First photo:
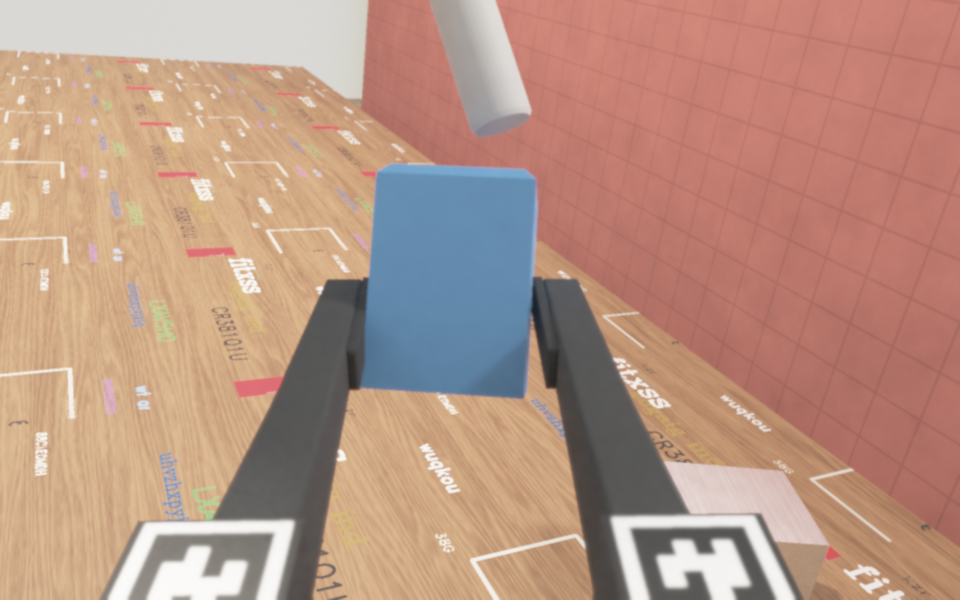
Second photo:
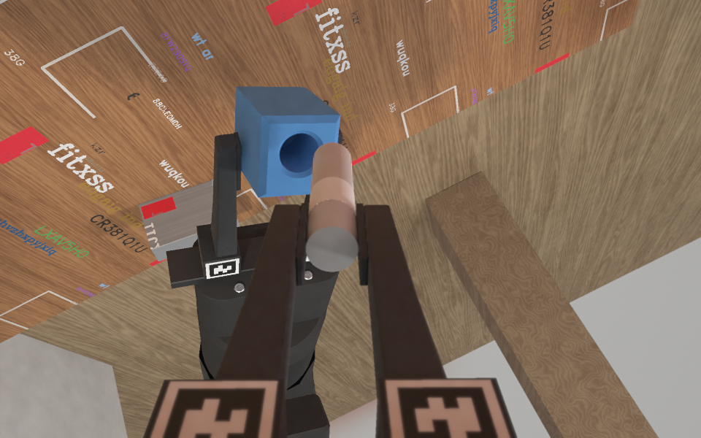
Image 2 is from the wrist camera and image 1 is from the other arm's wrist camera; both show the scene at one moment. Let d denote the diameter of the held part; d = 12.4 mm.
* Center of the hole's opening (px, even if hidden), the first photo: (464, 183)
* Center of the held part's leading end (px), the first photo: (502, 125)
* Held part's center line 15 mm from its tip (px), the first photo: (479, 53)
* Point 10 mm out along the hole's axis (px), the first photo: (467, 131)
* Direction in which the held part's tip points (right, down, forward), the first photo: [0.30, 0.95, -0.07]
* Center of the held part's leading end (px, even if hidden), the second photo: (332, 159)
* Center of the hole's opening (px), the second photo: (300, 154)
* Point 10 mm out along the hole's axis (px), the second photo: (310, 165)
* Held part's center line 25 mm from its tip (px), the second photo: (332, 191)
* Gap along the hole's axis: 12.4 mm
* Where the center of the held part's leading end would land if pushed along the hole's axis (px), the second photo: (319, 146)
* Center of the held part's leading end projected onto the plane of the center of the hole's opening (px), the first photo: (498, 187)

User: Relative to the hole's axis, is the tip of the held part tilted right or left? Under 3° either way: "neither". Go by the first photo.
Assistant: Right

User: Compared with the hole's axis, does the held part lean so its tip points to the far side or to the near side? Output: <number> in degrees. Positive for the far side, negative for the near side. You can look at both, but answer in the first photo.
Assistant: -1

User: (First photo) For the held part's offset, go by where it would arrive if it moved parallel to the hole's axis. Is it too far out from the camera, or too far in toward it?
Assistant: Too far out from the camera, 2.1 mm.

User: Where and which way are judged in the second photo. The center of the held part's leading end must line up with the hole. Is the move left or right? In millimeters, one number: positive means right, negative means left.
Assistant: -6.7

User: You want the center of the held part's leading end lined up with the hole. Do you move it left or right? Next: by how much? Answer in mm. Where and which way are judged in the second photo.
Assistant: 6.7 mm left
